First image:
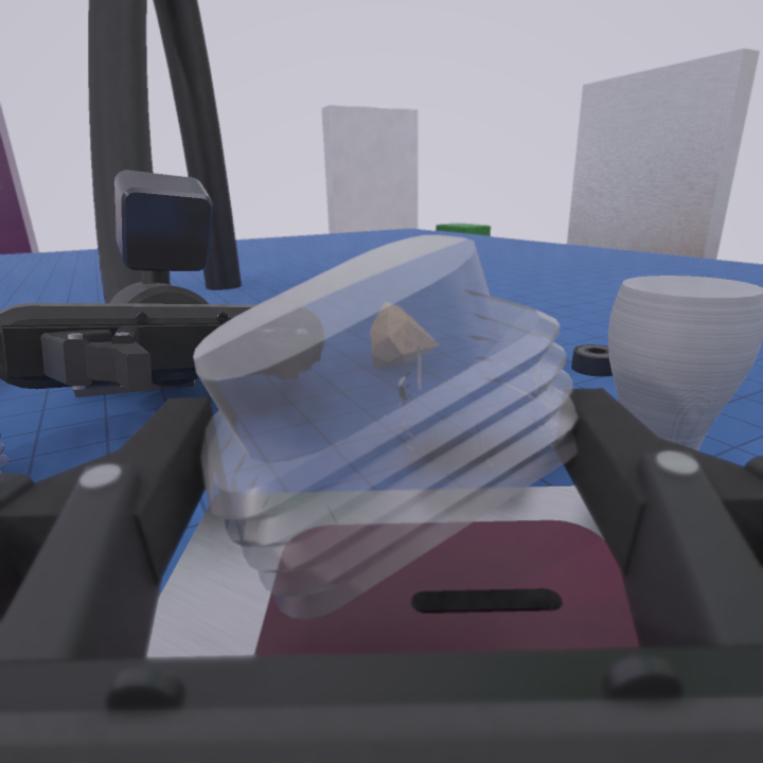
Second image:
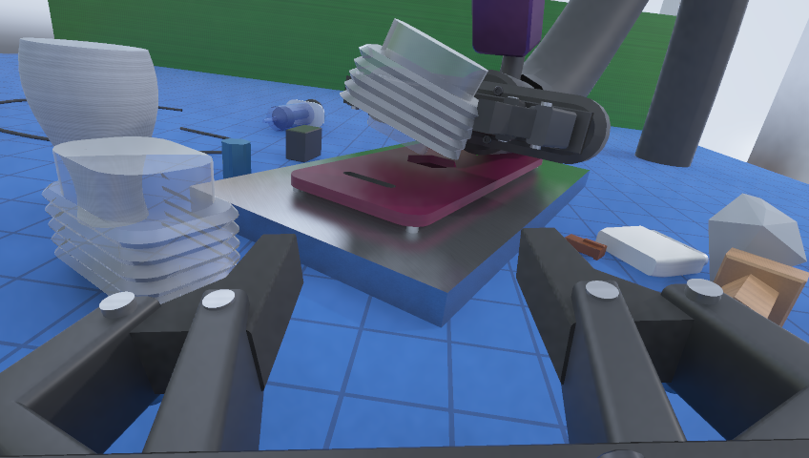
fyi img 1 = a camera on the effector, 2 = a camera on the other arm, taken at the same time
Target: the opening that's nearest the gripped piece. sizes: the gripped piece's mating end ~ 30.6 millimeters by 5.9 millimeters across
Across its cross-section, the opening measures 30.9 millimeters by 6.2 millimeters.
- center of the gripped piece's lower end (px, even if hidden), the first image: (424, 510)
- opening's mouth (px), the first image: (486, 600)
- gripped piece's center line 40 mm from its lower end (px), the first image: (341, 323)
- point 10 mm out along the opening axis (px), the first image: (488, 561)
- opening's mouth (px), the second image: (368, 179)
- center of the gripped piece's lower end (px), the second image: (395, 139)
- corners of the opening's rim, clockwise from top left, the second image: (340, 173), (348, 171), (397, 185), (390, 188)
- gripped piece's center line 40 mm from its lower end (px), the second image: (437, 55)
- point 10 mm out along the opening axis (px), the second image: (370, 159)
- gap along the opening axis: 22.4 mm
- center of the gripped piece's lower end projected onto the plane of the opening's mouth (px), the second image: (390, 185)
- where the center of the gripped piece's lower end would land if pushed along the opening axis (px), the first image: (424, 603)
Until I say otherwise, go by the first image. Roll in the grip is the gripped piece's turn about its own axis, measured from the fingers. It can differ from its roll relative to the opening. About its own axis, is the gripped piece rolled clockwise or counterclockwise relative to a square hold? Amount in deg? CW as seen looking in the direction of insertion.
counterclockwise, 23.2°
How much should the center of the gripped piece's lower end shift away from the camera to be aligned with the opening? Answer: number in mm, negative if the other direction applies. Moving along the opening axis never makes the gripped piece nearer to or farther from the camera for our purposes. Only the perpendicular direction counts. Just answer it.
2.3
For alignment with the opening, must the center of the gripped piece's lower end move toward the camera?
no
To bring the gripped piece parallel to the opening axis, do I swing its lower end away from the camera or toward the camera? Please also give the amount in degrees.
toward, 10.0°
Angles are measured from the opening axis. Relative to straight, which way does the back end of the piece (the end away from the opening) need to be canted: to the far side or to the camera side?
Far side
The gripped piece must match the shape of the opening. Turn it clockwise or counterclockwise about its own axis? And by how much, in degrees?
clockwise, 22.0°
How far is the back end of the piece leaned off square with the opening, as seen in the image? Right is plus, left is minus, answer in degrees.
-18.1°
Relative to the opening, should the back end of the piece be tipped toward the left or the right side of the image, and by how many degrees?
Toward the right side, 18.1 degrees
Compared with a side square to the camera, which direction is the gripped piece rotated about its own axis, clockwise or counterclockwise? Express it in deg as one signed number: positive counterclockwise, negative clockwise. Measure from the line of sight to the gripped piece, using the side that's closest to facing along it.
11.3
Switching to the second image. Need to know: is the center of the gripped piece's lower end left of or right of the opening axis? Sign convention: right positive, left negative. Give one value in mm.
10.7
